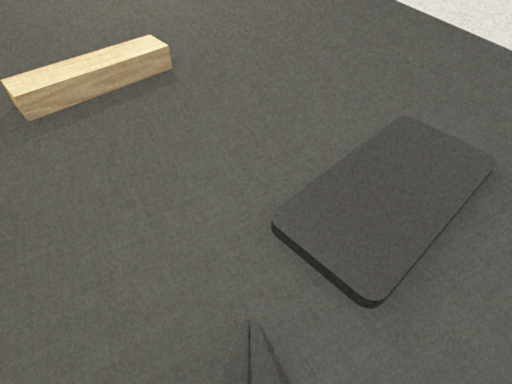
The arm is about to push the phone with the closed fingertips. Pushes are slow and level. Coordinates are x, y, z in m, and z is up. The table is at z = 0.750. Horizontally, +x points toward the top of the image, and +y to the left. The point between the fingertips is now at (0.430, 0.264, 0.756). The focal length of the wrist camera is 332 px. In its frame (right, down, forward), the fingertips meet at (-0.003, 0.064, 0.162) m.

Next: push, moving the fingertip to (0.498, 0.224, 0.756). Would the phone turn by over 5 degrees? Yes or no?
Yes

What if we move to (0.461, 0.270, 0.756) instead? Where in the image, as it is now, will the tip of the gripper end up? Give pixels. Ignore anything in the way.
(239, 267)
